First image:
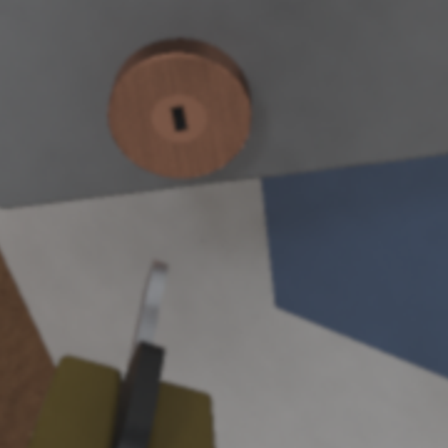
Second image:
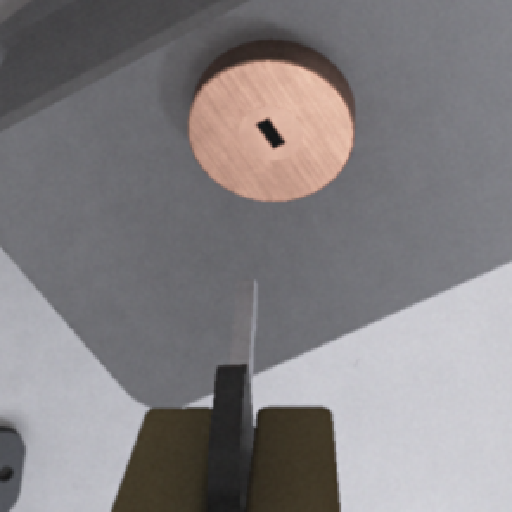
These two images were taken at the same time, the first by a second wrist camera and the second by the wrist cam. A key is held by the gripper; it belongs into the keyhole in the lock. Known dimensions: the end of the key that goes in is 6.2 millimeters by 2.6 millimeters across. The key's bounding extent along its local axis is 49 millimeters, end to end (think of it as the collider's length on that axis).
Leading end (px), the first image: (158, 265)
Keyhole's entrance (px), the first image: (179, 118)
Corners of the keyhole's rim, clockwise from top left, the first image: (170, 107), (183, 105), (188, 130), (175, 132)
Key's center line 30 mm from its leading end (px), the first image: (132, 393)
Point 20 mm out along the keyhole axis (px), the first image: (173, 169)
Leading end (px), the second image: (247, 285)
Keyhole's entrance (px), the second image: (270, 133)
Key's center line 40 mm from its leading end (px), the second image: (232, 491)
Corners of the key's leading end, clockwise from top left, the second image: (238, 280), (256, 279), (256, 289), (239, 290)
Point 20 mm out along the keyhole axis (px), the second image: (262, 194)
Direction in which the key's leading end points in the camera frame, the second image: [-0.04, -0.40, 0.92]
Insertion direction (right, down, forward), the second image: [0.01, -0.43, 0.90]
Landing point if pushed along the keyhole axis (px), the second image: (271, 122)
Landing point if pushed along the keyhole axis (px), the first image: (174, 127)
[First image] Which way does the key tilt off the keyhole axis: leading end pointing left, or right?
Right
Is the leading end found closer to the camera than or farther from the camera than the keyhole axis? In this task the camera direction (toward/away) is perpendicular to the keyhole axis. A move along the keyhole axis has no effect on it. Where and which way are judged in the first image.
Farther
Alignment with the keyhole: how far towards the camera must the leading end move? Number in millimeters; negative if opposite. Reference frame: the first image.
2.3
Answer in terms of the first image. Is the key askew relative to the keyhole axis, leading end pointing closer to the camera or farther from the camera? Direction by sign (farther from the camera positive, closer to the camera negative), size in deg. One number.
-1
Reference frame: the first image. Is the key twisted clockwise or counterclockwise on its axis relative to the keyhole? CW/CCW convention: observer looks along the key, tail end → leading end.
Clockwise
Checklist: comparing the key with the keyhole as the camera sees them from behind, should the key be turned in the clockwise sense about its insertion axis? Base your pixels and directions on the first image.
No
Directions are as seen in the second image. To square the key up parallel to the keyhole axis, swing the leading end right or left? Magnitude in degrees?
Right, 3°
